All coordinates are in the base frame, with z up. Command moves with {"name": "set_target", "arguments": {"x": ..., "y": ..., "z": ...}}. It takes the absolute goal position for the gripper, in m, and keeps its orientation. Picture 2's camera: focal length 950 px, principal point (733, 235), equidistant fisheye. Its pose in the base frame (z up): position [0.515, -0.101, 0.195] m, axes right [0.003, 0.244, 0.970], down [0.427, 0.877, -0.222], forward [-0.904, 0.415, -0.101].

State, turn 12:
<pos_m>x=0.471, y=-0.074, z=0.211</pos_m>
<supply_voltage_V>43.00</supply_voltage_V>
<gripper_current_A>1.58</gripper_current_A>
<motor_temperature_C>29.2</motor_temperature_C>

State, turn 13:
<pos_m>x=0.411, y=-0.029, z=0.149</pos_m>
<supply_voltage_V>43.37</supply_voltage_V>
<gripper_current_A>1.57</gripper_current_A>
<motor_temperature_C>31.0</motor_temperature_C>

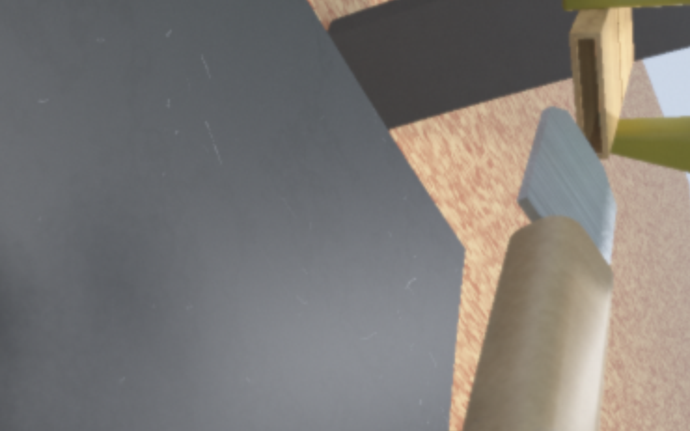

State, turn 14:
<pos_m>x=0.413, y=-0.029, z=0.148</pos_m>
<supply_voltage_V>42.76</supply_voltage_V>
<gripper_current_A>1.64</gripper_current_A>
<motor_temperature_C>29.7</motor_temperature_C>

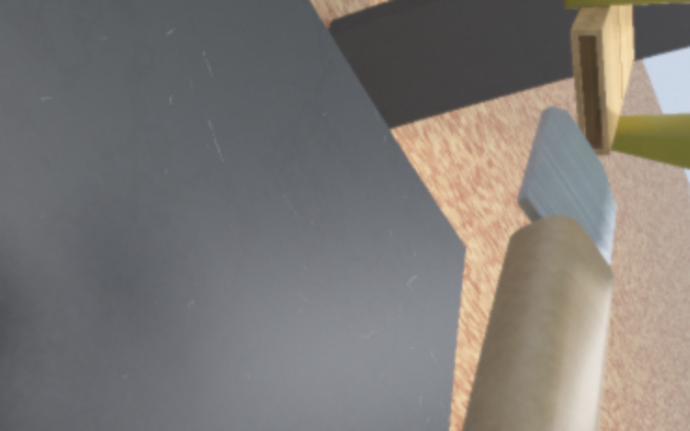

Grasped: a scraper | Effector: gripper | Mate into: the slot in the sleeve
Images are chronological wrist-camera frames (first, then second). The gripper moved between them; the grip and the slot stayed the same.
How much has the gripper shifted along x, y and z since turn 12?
x=-0.058, y=0.045, z=-0.063
